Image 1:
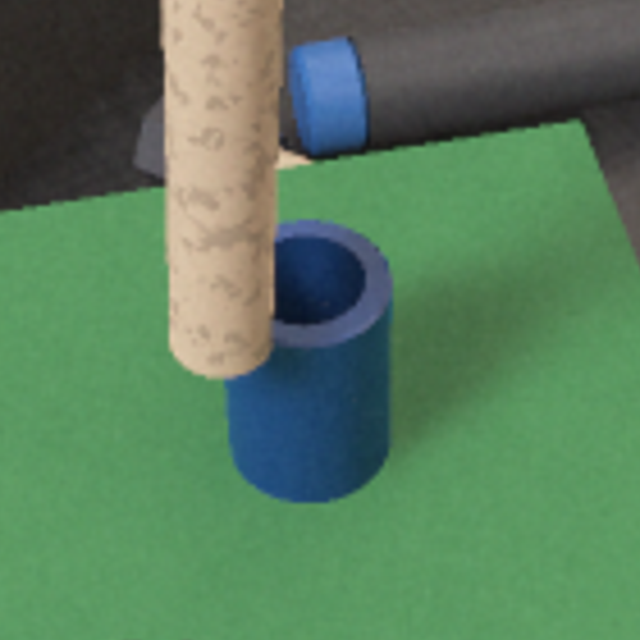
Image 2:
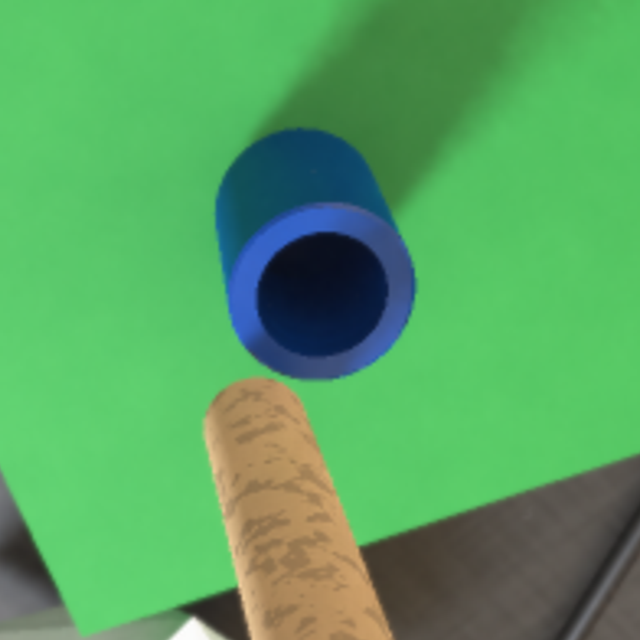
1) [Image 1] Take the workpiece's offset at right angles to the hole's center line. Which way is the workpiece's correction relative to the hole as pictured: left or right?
Right

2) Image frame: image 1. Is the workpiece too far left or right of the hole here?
left

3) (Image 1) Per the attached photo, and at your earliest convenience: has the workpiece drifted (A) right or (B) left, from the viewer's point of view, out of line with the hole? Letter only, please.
B

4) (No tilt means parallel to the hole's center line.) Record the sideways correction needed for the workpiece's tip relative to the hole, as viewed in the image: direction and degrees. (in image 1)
Right, 3°

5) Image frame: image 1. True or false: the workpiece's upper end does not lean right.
false

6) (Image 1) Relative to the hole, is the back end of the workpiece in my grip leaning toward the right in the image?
Yes

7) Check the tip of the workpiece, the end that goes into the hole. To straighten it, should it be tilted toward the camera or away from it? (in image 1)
Away from it

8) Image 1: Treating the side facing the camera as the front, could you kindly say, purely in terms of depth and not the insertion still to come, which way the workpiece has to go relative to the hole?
Toward the back

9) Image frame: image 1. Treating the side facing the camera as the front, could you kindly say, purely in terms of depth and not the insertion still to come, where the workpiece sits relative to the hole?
In front of it

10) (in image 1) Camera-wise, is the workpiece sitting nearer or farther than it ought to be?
nearer
